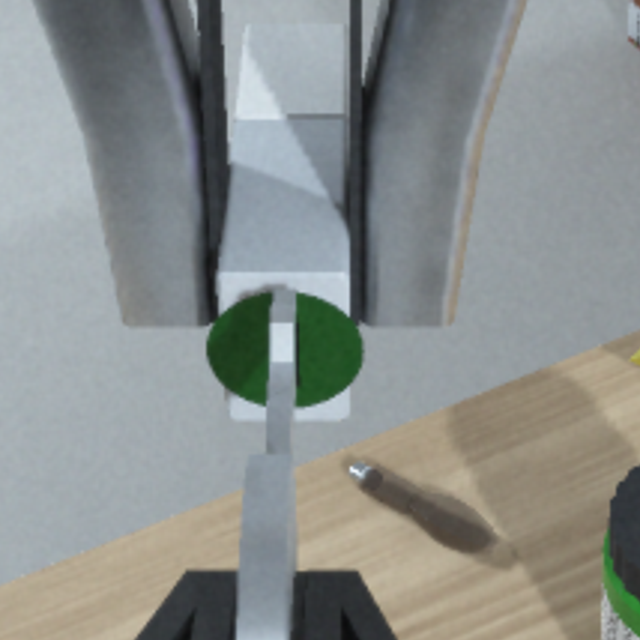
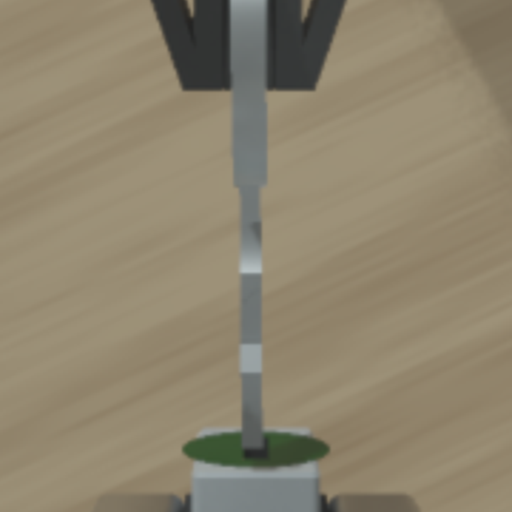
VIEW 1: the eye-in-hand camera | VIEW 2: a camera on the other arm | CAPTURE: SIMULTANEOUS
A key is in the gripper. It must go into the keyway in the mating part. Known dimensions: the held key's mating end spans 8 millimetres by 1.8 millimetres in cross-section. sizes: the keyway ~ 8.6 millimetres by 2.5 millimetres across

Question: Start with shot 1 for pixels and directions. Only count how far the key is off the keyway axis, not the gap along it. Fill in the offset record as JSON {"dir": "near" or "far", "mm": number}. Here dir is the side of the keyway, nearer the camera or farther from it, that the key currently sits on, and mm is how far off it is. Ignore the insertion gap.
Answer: {"dir": "near", "mm": 8}
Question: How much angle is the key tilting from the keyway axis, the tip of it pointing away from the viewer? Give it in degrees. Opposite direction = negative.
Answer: +1
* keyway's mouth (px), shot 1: (285, 351)
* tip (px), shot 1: (285, 300)
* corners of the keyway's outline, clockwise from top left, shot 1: (269, 314), (298, 314), (300, 387), (272, 387)
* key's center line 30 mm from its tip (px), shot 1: (273, 581)
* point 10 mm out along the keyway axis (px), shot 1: (280, 432)
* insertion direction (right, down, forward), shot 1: [0.00, -0.61, 0.80]
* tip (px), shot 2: (252, 444)
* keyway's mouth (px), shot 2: (256, 448)
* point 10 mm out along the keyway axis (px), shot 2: (256, 343)
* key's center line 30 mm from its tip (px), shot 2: (249, 106)
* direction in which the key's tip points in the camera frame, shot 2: [0.01, 1.00, 0.08]
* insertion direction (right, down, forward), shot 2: [0.00, 1.00, 0.07]
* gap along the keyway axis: 2 mm
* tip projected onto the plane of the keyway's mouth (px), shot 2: (252, 470)
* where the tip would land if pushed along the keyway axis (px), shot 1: (286, 282)
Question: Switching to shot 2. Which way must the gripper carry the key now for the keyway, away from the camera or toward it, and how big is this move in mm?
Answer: Away from the camera, 8 mm.
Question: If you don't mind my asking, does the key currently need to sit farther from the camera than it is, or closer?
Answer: farther
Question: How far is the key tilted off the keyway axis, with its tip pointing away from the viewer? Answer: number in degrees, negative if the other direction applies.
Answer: +1
